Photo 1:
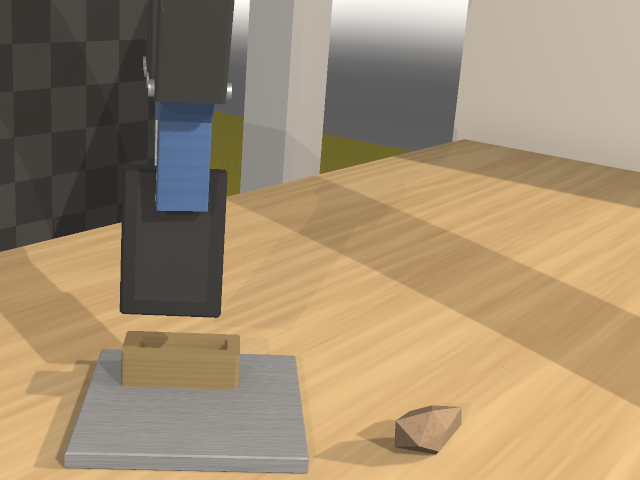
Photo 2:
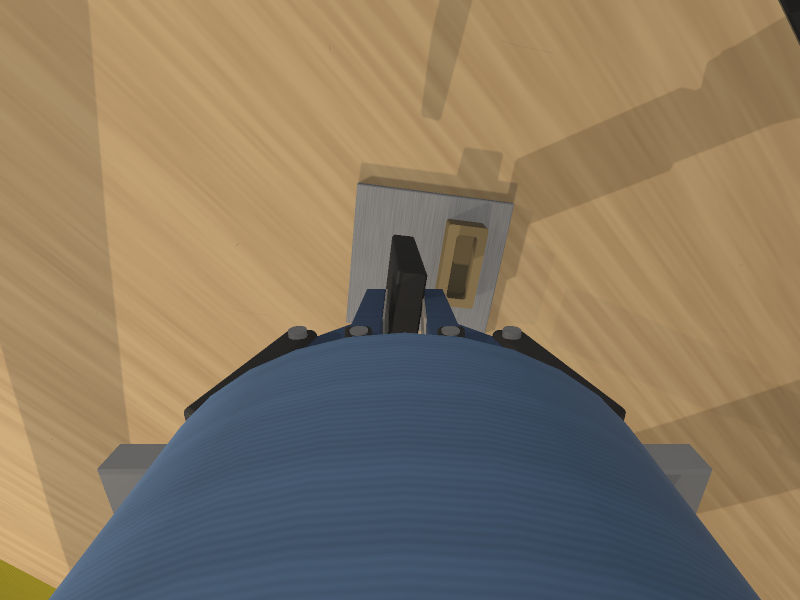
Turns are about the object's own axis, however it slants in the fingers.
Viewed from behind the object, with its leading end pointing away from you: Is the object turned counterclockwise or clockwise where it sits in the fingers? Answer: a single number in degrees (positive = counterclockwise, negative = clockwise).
-7.4
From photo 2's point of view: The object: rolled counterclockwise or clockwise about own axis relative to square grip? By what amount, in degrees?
clockwise, 7.4°
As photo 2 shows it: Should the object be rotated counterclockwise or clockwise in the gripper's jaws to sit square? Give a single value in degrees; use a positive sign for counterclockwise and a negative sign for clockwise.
7.4
